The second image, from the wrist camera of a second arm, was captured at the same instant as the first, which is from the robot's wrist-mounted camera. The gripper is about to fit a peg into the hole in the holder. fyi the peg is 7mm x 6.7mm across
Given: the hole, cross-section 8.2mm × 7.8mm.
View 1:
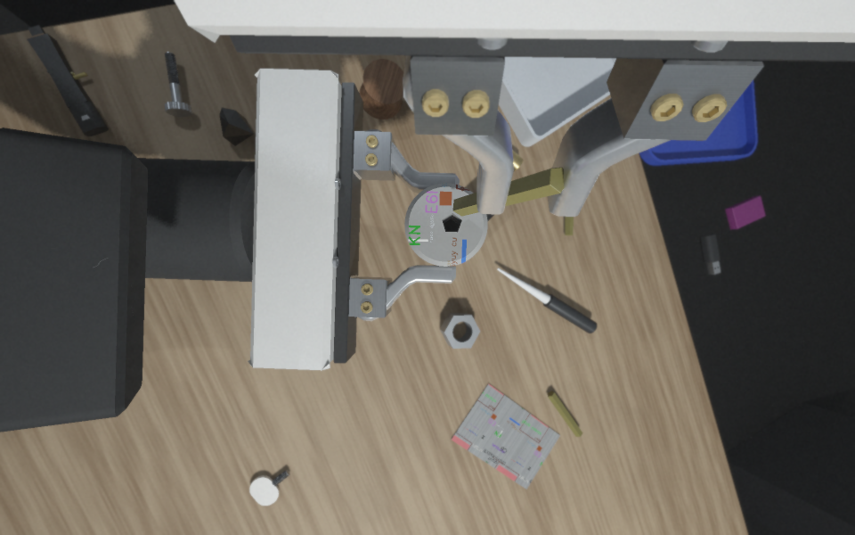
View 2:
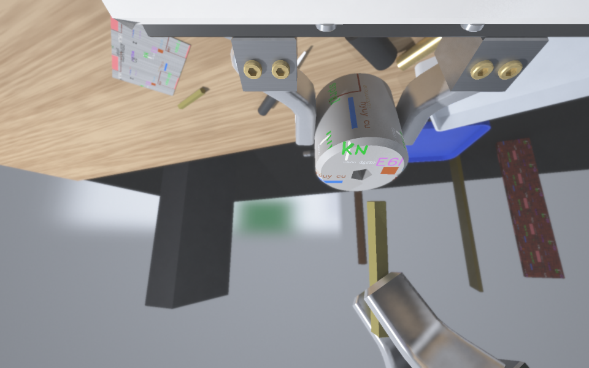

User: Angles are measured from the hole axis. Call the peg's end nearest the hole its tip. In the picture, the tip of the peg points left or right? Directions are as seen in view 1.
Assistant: left
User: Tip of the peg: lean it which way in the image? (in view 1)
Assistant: Right
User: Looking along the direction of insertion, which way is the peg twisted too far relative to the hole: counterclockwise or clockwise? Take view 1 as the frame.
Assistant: clockwise
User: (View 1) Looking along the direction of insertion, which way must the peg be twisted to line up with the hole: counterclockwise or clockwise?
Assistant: counterclockwise
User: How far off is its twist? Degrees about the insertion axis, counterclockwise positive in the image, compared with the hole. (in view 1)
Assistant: -22.7
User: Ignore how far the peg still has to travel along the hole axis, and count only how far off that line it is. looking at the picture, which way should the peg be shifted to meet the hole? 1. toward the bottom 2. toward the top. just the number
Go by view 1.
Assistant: 1
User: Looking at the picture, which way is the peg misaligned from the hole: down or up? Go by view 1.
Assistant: Up
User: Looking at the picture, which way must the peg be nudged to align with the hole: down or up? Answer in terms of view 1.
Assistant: Down
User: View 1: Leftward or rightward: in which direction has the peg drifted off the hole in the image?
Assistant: Rightward
